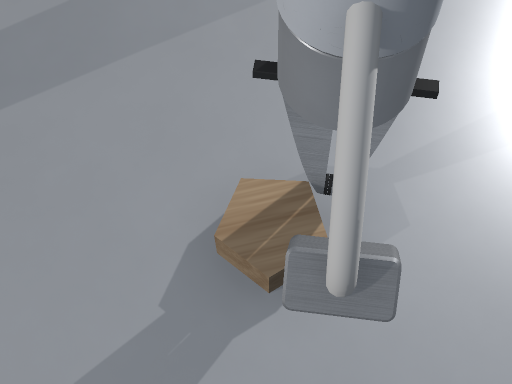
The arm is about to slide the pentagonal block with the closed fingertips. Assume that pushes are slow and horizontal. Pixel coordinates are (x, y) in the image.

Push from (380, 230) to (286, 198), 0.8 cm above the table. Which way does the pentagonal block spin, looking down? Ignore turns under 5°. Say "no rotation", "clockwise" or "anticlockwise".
anticlockwise
